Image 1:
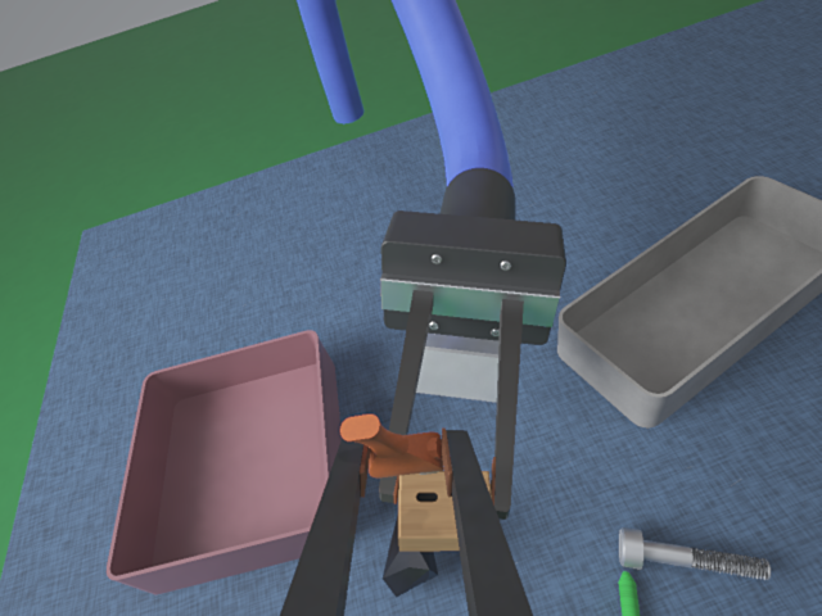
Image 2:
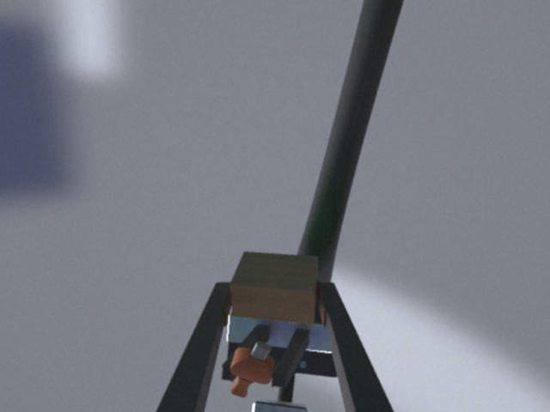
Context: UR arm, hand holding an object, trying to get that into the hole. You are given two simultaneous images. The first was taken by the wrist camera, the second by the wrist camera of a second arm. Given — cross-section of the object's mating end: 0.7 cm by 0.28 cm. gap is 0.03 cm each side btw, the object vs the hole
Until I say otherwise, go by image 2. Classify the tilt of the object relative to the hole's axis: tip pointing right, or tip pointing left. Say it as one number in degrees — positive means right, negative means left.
18
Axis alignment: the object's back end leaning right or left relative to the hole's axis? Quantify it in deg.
Left, 18°
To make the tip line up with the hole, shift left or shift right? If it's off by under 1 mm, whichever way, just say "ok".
ok
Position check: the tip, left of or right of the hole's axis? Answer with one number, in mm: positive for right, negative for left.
0.0
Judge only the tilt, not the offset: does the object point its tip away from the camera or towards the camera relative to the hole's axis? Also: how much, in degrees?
Towards, 15°
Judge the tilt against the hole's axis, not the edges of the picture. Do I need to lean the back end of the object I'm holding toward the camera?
Yes.
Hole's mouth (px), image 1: (426, 497)
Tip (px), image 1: (429, 469)
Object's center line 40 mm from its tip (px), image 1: (375, 436)
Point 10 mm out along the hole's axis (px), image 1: (427, 486)
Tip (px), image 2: (264, 345)
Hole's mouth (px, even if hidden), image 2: (261, 303)
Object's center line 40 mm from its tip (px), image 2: (242, 384)
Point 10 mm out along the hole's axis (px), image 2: (262, 321)
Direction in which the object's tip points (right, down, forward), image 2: [0.29, -0.74, -0.61]
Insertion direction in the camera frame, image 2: [-0.03, -0.90, -0.44]
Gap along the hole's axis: 24.0 mm
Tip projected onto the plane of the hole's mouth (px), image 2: (261, 303)
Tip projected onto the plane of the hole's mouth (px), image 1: (426, 497)
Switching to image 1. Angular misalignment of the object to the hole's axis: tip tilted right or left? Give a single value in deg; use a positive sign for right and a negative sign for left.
19
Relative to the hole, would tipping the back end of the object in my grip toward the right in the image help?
Yes
